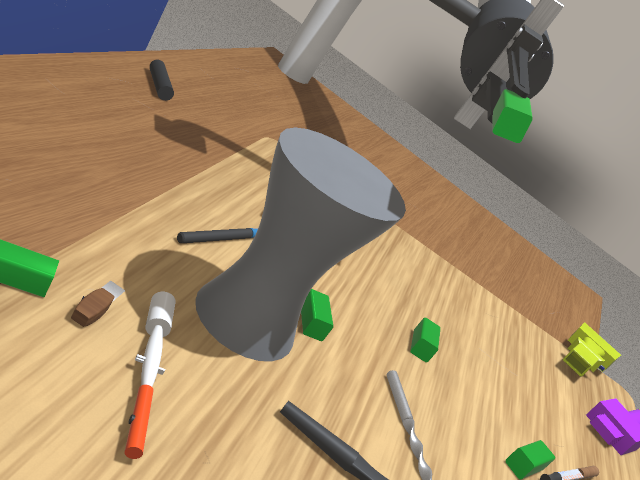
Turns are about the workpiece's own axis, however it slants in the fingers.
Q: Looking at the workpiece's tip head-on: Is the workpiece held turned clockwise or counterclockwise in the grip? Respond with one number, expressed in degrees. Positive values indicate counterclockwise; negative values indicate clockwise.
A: 12
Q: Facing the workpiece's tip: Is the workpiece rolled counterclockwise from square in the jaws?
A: Yes
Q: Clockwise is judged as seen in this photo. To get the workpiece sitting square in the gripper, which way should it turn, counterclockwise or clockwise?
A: Clockwise
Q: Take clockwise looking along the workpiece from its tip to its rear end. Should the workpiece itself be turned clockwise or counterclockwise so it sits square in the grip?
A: Clockwise
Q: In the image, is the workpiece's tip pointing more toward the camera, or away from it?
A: Toward
